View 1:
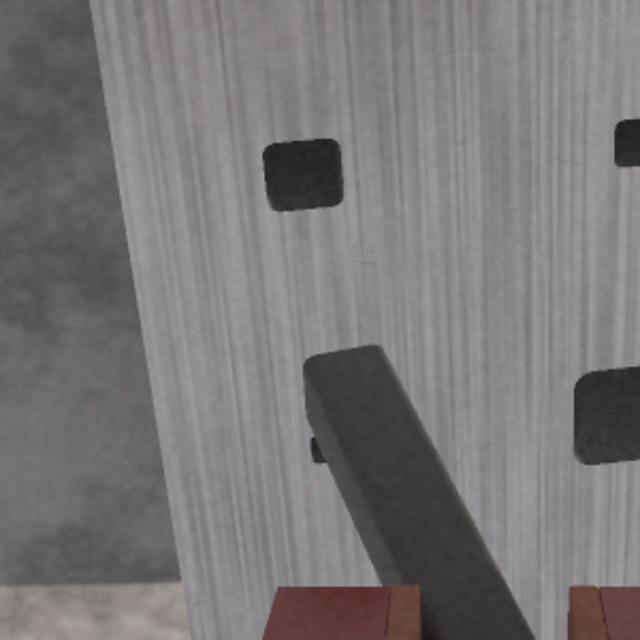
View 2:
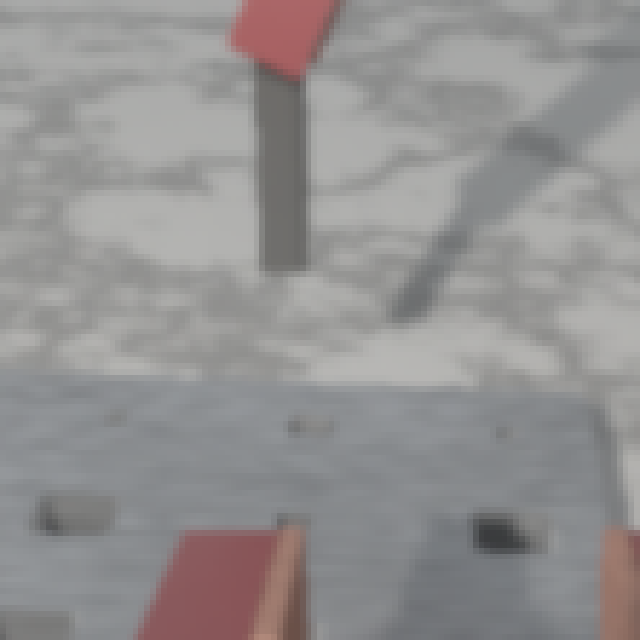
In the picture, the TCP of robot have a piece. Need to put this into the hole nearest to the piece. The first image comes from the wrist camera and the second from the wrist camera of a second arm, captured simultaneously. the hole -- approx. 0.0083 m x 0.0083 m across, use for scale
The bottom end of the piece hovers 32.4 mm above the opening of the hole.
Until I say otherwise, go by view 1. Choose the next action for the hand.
Swing the piece's rear end 9.6° to the left, pivoting on its tip. Move the piece 5 mm toward the viewer. Then guide it straight in.
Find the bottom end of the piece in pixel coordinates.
[345, 384]
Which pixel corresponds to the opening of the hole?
[303, 175]
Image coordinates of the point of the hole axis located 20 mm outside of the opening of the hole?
[321, 275]
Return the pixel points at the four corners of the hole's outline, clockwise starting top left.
[261, 144], [339, 136], [344, 205], [268, 213]
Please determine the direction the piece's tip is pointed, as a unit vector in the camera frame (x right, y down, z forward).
[-0.31, -0.61, 0.73]
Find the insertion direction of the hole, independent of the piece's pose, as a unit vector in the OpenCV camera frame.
[-0.15, -0.63, 0.76]
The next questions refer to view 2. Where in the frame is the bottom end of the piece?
[285, 262]
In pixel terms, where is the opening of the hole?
[311, 425]
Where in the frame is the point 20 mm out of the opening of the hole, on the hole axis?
[311, 326]
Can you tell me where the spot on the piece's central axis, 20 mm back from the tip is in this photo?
[282, 159]
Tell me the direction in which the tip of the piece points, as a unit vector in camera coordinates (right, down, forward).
[-0.03, 0.79, 0.61]
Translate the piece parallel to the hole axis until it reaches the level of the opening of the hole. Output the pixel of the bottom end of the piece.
[285, 426]
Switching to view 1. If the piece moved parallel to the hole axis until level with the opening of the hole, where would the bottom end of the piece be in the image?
[314, 212]
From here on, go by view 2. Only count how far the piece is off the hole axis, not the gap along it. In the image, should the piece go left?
No
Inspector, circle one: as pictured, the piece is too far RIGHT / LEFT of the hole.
Left
